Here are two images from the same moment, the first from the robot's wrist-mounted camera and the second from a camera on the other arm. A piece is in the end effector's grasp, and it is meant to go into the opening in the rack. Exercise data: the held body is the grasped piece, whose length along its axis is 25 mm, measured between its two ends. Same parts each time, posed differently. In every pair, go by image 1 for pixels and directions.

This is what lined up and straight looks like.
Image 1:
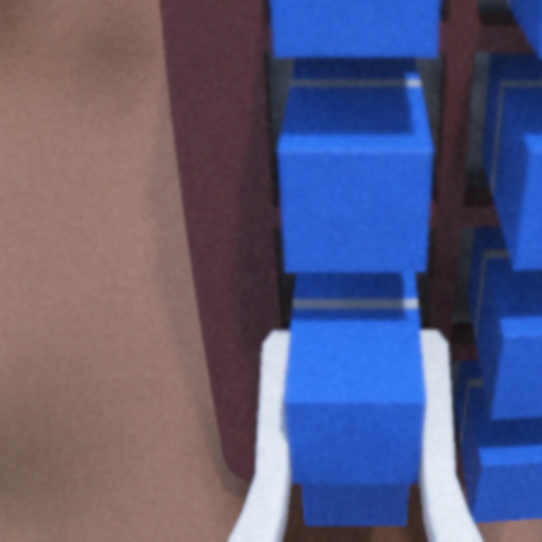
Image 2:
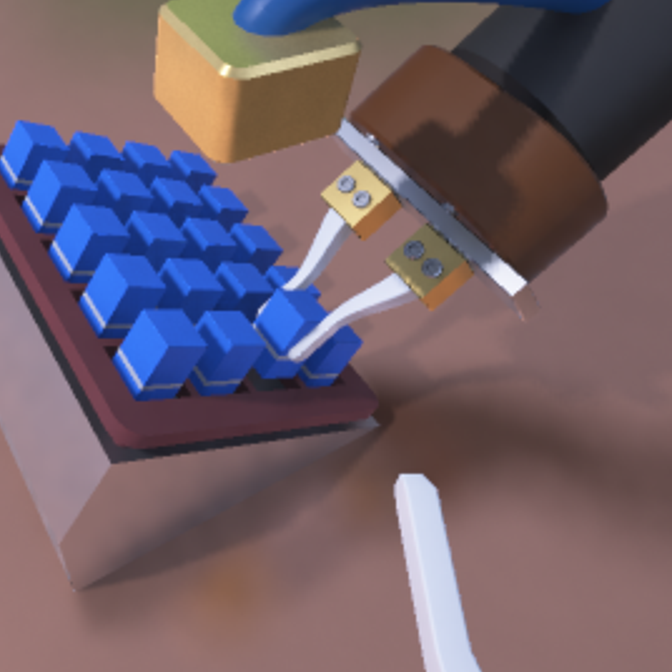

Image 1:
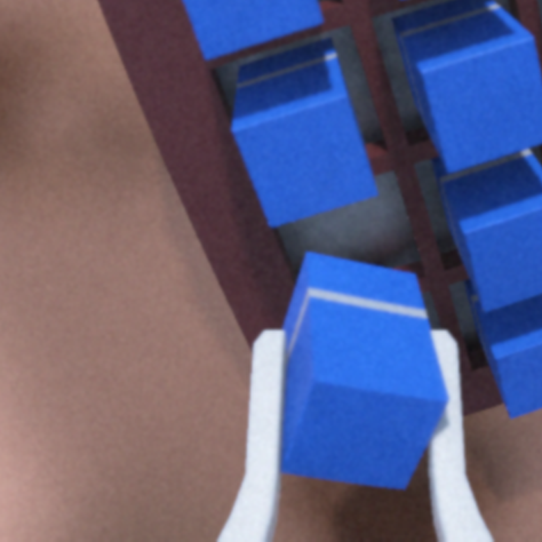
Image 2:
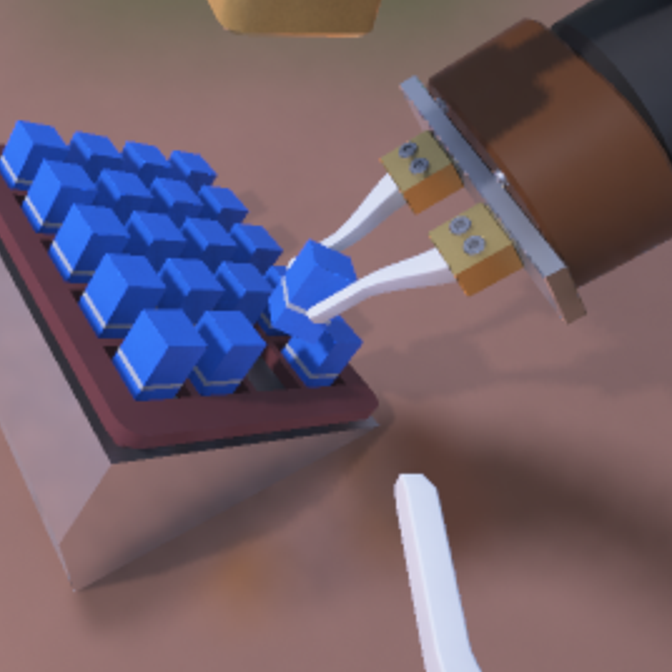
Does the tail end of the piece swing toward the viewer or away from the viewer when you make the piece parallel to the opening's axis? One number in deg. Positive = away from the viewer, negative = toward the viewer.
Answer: 1

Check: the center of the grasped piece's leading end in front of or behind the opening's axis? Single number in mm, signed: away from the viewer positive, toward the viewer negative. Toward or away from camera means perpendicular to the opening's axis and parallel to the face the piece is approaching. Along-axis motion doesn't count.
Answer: -3.7

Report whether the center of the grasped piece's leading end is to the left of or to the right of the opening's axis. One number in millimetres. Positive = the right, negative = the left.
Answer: -1.9
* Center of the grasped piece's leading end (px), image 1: (345, 307)
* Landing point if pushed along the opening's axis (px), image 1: (333, 227)
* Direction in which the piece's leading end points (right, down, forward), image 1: [-0.08, -0.36, 0.93]
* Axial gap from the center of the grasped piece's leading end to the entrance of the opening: 21.1 mm

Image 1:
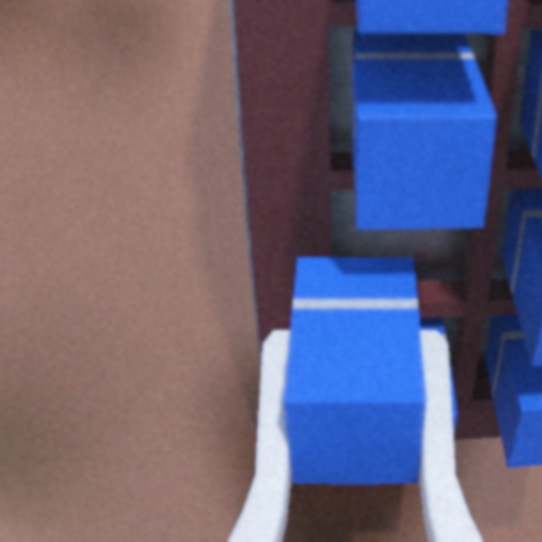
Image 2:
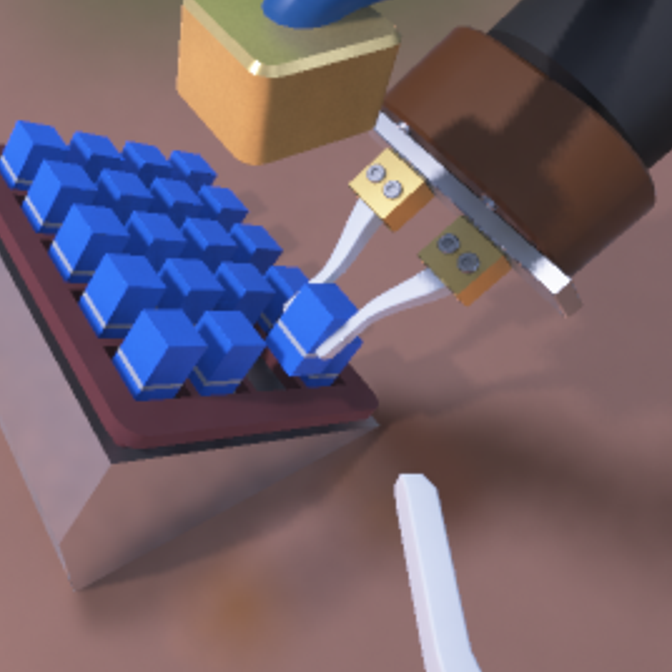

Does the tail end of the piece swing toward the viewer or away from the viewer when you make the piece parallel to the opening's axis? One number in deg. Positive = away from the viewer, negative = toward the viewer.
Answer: 2

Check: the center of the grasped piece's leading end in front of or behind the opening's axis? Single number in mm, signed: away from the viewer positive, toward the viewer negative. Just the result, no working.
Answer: -0.8

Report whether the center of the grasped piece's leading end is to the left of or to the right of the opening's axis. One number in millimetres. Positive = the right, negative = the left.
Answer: -7.2
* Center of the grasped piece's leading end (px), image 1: (355, 300)
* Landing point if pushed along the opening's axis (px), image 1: (353, 249)
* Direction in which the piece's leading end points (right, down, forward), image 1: [0.00, -0.44, 0.90]
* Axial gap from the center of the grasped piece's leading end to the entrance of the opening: 11.1 mm

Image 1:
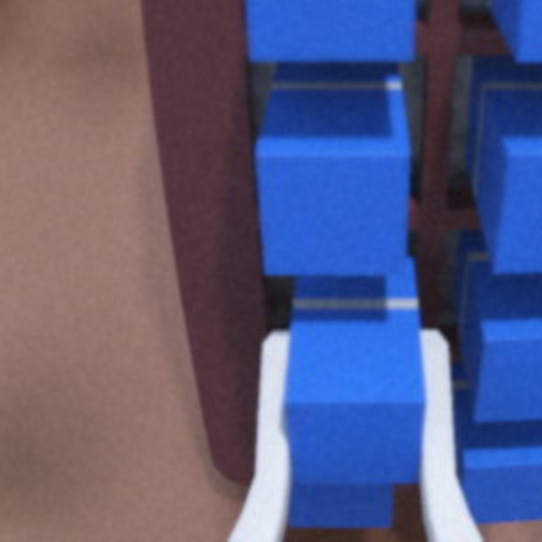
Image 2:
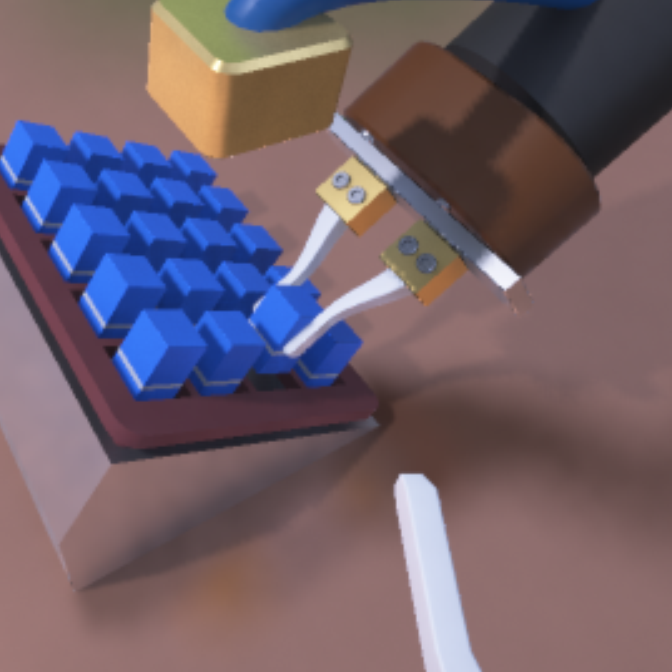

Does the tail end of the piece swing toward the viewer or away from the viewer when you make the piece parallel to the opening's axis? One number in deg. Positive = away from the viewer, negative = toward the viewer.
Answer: 0

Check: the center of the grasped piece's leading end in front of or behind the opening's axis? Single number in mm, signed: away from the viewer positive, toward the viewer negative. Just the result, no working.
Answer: -0.3

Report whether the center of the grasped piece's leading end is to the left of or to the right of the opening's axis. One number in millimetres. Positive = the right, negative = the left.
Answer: 2.2
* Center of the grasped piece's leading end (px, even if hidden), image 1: (355, 300)
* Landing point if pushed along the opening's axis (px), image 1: (355, 291)
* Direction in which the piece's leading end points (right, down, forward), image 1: [0.00, -0.44, 0.90]
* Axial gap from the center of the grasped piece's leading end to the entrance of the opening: 1.9 mm

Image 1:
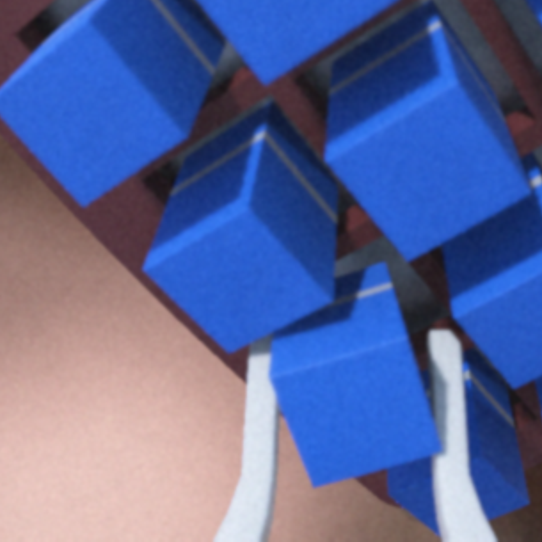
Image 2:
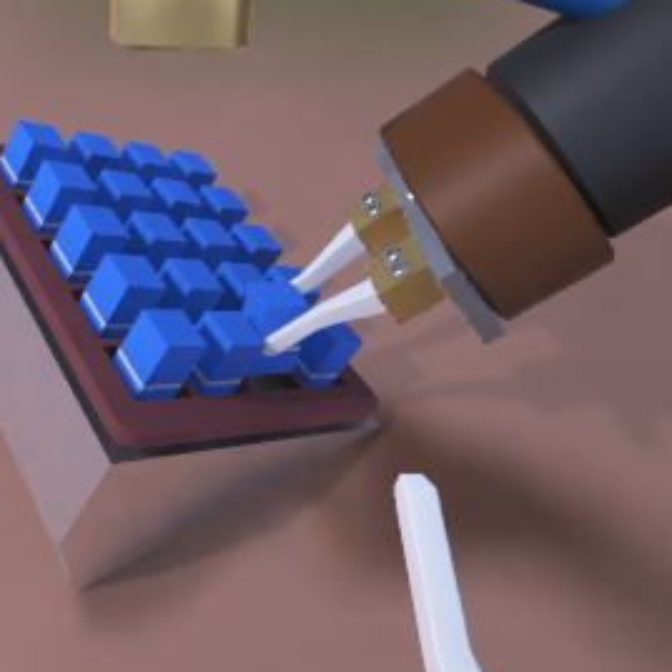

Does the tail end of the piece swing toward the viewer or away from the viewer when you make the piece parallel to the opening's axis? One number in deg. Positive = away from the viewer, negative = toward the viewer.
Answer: 19

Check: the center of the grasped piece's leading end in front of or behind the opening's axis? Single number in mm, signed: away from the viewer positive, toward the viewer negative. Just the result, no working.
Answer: -1.8

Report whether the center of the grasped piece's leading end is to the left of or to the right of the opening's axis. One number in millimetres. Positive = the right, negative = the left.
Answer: -2.1
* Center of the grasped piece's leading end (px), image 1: (348, 326)
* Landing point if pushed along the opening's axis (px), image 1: (348, 310)
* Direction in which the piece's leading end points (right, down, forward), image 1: [-0.05, -0.12, 0.99]
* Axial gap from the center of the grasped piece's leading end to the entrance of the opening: 3.4 mm
